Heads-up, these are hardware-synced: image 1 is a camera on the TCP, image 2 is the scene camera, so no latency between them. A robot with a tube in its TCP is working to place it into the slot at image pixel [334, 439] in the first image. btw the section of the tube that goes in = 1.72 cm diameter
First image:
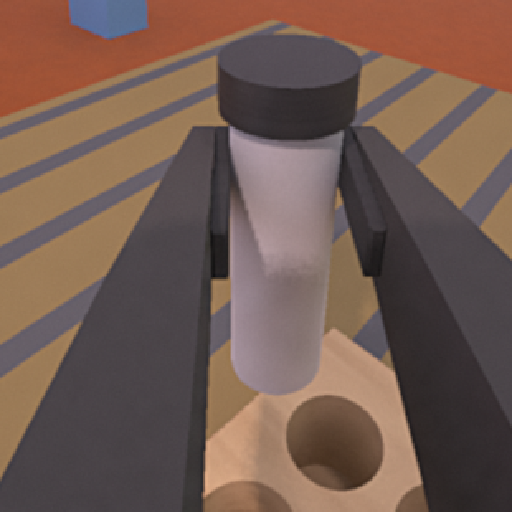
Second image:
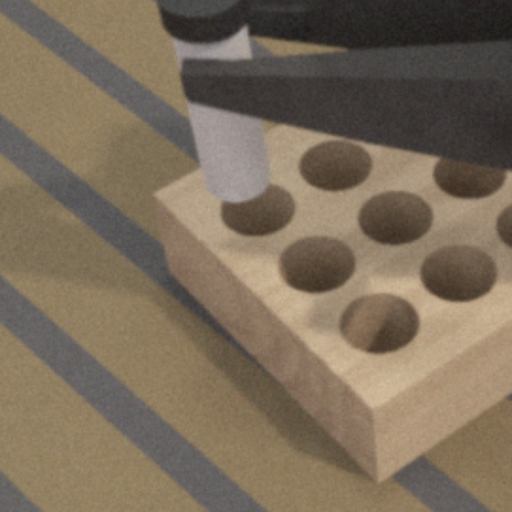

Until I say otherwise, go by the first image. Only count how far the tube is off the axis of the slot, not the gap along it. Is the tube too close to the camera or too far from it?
Too close
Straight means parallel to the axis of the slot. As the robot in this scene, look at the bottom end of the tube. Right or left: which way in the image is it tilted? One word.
right
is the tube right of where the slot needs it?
no
